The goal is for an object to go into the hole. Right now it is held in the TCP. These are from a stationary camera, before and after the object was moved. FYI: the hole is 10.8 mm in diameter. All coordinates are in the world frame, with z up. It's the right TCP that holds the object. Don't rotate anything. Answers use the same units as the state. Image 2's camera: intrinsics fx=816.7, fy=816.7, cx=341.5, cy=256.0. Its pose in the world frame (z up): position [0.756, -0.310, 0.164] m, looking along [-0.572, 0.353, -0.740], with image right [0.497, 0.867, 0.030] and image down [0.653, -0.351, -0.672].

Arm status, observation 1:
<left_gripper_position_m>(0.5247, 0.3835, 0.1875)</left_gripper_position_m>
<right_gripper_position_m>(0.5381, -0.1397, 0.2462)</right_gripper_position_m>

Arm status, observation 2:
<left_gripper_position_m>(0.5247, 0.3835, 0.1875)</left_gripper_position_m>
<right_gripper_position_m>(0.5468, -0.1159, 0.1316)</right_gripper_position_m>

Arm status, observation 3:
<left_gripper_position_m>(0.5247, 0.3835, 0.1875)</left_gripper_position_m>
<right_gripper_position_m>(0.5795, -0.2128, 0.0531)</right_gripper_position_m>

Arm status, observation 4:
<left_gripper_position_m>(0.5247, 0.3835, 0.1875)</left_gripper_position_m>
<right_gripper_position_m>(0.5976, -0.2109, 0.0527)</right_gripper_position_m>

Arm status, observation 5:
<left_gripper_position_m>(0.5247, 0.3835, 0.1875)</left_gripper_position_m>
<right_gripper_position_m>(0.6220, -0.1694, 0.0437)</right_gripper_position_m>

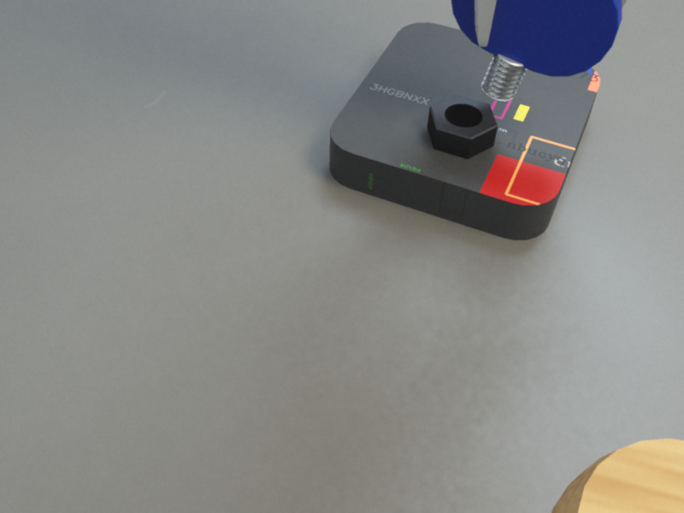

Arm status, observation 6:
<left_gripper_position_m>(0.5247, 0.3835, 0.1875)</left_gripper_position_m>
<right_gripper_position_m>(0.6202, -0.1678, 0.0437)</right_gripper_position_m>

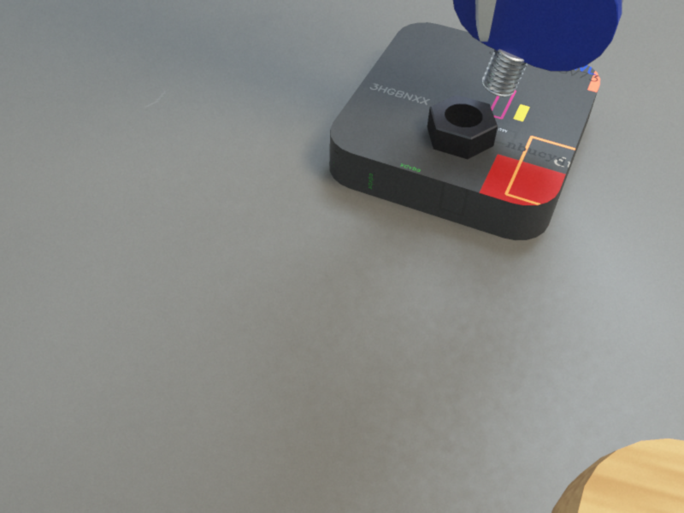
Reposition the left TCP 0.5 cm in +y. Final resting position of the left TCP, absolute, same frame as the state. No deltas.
(0.5247, 0.3885, 0.1875)
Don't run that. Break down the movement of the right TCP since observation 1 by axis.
(0.0821, -0.0281, -0.2025)
